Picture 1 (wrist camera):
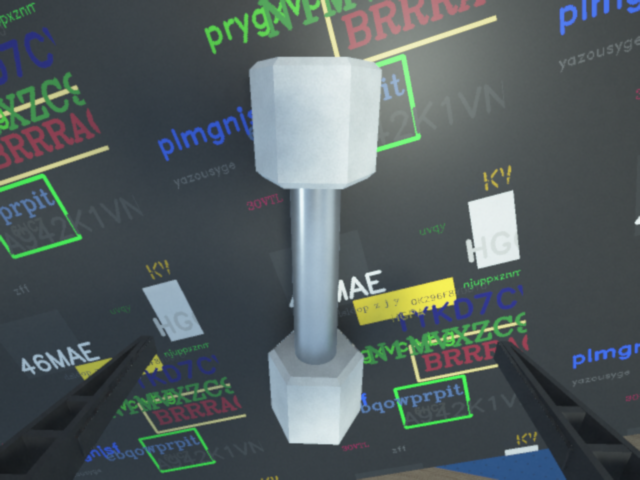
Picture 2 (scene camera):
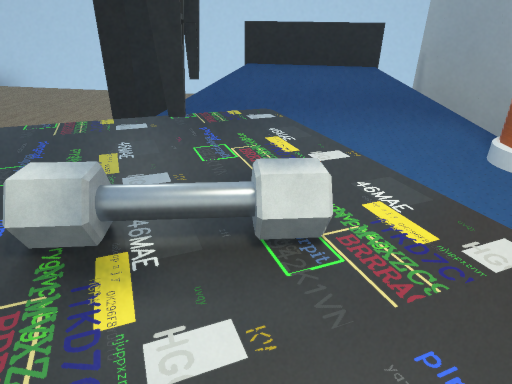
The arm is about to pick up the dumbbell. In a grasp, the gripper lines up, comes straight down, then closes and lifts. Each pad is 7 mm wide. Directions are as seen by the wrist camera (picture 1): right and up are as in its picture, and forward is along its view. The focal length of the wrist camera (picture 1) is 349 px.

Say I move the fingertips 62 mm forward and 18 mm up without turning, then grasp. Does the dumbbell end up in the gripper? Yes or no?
No
